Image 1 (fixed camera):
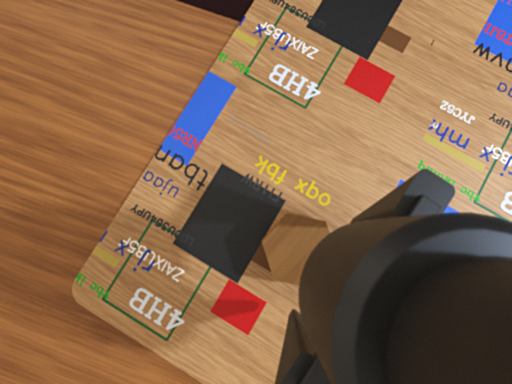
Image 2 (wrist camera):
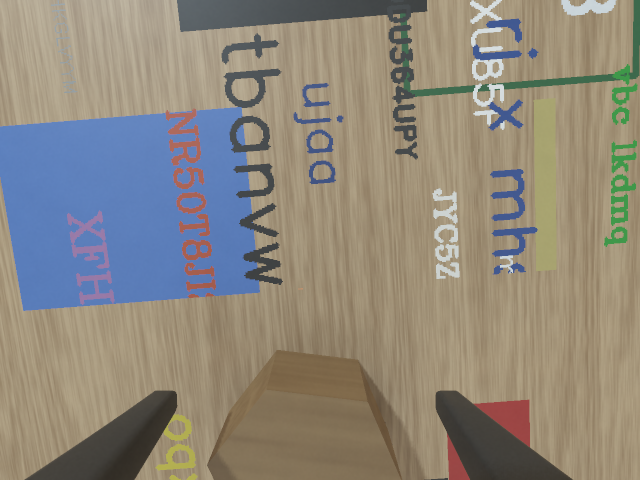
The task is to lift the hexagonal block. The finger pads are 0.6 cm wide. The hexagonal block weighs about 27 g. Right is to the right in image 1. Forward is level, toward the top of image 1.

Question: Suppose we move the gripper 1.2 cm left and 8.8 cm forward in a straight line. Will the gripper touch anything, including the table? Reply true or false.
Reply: true
